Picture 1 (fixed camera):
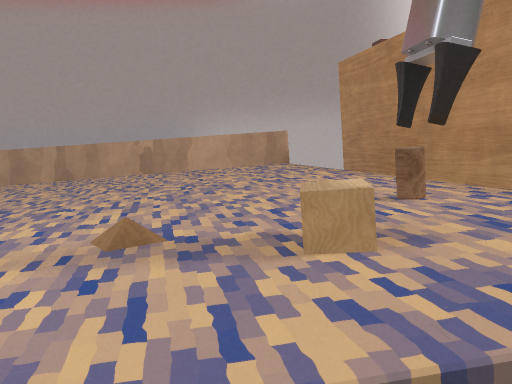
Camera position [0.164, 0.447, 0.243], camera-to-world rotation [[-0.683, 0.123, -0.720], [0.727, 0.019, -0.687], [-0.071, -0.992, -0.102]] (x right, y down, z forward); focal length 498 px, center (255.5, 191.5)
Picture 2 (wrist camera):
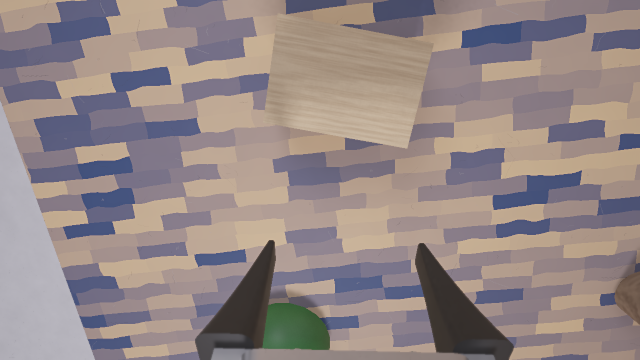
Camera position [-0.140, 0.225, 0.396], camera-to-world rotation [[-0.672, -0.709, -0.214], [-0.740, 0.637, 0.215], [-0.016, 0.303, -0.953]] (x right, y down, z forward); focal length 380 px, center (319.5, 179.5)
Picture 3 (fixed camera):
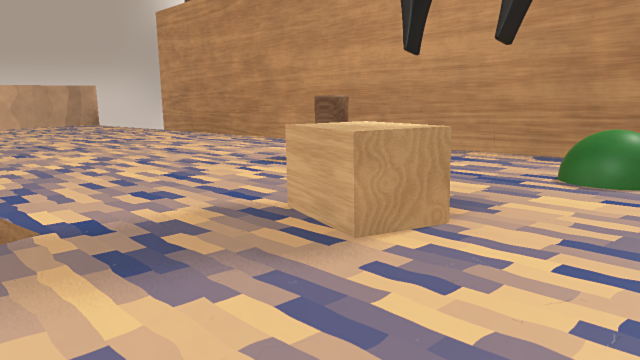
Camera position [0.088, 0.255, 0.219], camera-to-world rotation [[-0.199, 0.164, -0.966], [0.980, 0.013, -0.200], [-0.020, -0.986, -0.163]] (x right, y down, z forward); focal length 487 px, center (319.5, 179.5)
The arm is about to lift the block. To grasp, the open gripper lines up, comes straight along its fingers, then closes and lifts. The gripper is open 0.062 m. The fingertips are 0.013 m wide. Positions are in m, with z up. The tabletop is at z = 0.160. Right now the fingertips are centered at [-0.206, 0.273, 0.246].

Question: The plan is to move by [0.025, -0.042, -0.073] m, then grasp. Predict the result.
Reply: A finger hits the block on the way in.

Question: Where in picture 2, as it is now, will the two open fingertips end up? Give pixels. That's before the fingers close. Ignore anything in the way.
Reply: [312, 118] and [418, 120]

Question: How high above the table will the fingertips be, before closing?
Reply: 0.012 m

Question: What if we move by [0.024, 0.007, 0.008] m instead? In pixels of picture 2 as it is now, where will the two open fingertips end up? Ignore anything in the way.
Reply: [218, 230] and [369, 233]

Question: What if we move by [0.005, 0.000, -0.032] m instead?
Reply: [276, 213] and [396, 216]

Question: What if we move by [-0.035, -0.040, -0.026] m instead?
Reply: [387, 223] and [510, 225]

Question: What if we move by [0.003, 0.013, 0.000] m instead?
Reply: [249, 263] and [388, 265]

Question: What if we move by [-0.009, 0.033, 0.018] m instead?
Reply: [228, 331] and [376, 334]

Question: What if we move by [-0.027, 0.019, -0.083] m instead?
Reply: [299, 234] and [390, 236]

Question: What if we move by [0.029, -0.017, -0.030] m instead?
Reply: [266, 160] and [392, 162]

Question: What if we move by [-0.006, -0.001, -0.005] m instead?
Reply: [287, 252] and [423, 254]
